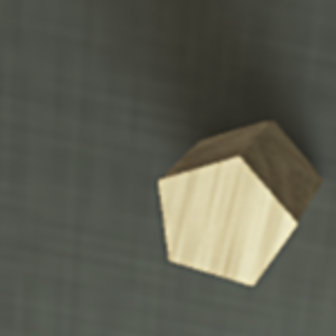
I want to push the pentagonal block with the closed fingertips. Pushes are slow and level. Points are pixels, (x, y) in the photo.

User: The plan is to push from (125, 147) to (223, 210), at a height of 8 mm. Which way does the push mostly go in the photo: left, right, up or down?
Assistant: right

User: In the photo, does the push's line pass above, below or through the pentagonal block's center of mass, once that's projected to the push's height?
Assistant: Below it

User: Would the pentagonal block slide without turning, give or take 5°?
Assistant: No.
